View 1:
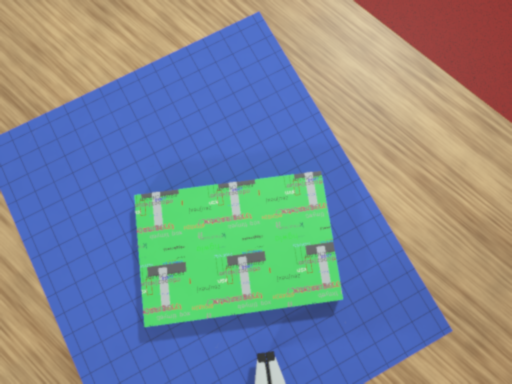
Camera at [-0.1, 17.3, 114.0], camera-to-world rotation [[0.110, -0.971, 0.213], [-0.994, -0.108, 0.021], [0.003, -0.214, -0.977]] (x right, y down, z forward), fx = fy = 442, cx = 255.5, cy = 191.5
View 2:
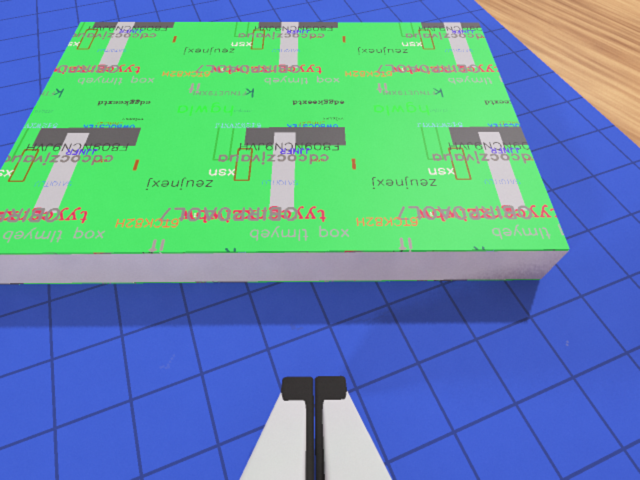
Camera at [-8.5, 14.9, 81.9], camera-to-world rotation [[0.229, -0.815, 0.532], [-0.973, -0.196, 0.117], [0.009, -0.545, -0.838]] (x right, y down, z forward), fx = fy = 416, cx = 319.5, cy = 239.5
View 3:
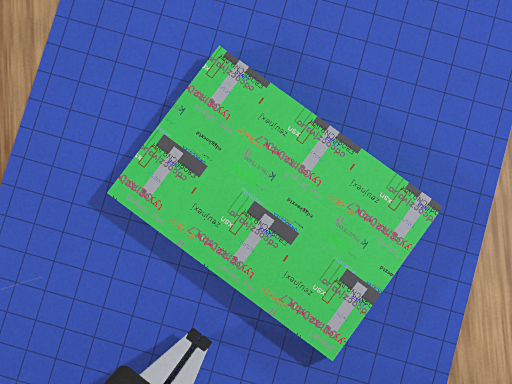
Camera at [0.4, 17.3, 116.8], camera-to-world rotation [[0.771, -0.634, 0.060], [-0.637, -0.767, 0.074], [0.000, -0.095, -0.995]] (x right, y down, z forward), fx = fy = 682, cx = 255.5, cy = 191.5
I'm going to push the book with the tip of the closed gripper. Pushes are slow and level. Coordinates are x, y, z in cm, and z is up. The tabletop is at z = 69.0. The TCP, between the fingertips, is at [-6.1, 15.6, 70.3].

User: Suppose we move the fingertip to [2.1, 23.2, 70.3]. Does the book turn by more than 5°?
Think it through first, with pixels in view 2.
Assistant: The push goes from [314, 401] to [175, 140].
In view 2, it goes mostly up.
The center of mass is at [277, 132]. Projected to the push's height, it's at [276, 127].
The push's line passes left of the center of mass.
Pushing up, left of the center of mass, turns it clockwise.
Answer: Yes

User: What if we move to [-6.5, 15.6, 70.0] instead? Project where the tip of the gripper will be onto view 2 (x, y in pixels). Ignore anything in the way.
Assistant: [310, 417]

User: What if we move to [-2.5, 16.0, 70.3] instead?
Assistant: [326, 281]
